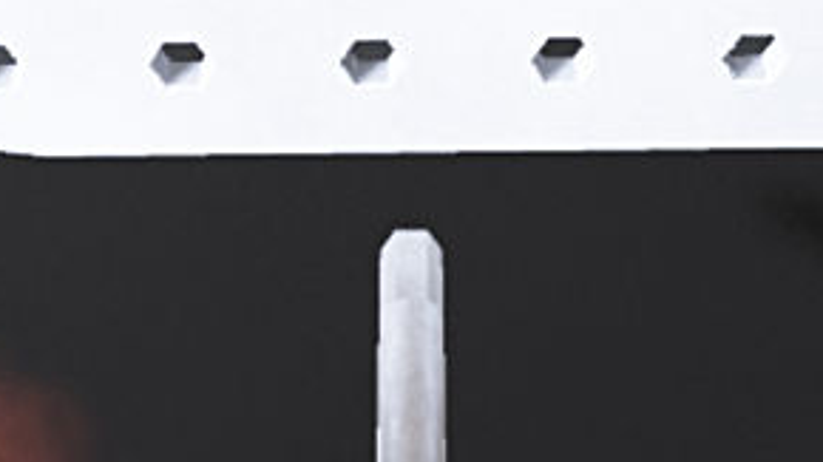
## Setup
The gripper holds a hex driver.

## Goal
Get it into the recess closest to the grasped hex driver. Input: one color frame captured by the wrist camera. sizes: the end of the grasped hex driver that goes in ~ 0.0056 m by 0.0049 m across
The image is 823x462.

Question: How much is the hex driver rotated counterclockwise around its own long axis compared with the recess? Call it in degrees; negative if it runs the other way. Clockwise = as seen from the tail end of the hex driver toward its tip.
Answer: 0

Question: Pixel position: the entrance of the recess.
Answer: (372, 63)

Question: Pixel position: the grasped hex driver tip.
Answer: (411, 248)

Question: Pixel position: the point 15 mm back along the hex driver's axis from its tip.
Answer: (411, 359)

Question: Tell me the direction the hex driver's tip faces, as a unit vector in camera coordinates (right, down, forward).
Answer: [0.02, -0.69, 0.72]

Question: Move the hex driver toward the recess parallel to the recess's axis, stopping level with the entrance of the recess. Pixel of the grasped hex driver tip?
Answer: (409, 88)

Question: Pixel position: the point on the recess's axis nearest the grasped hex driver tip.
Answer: (371, 223)

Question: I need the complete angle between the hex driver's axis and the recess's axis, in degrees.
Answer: 1 deg
